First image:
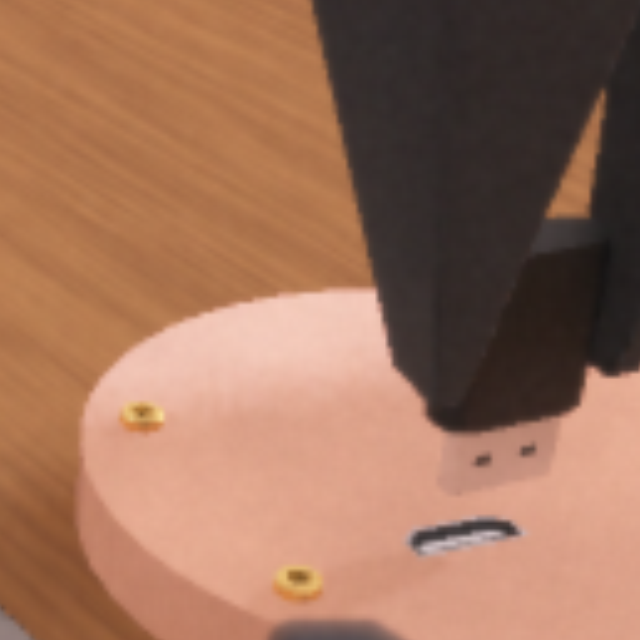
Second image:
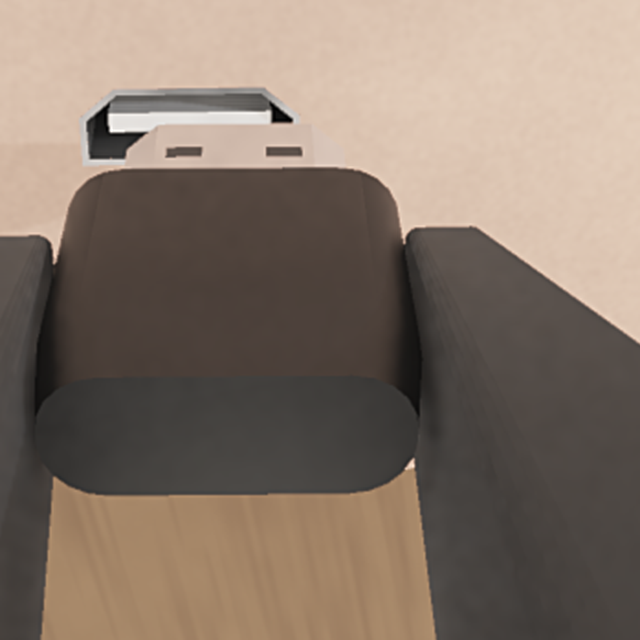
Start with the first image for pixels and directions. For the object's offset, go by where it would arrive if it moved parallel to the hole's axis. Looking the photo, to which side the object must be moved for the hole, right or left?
Left

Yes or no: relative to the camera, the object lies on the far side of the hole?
Yes

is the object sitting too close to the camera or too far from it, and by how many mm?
too far from the camera, 2.7 mm

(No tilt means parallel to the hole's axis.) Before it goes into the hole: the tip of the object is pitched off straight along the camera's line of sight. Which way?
Away from the lens
